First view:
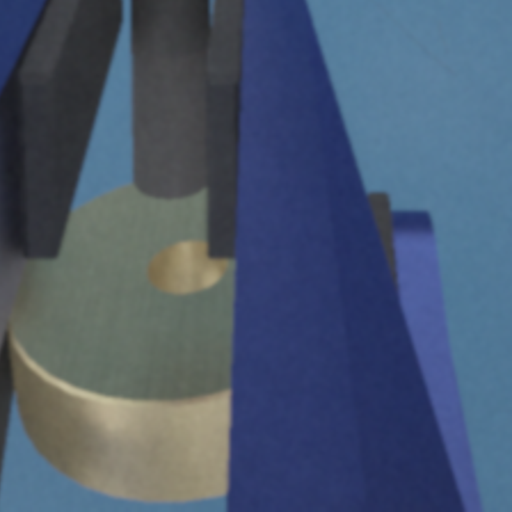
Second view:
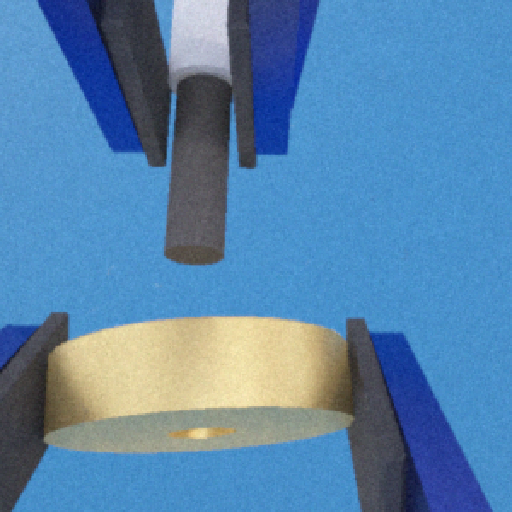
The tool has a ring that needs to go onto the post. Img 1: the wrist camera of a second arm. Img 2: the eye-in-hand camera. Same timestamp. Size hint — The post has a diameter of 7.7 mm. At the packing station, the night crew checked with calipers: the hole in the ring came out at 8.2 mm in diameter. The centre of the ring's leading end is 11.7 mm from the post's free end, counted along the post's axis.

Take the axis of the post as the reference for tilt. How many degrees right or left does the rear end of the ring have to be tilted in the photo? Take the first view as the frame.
5° left.
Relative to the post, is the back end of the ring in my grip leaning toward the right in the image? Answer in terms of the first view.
Yes
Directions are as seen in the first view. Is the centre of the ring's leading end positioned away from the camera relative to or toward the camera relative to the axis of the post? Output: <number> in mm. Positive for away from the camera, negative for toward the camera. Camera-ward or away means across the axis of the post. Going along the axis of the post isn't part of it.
3.3
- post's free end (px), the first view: (172, 176)
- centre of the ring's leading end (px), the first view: (187, 266)
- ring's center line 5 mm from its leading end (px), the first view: (192, 311)
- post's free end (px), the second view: (194, 255)
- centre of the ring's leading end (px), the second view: (200, 354)
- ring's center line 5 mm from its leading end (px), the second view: (201, 396)
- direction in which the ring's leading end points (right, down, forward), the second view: [-0.07, -0.90, 0.44]
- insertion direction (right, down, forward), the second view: [0.02, -0.90, 0.44]
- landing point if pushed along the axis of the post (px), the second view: (205, 264)
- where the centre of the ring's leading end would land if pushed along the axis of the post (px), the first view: (186, 157)
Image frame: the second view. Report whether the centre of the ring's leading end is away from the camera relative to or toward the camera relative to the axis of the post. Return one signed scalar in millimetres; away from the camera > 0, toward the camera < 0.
3.3
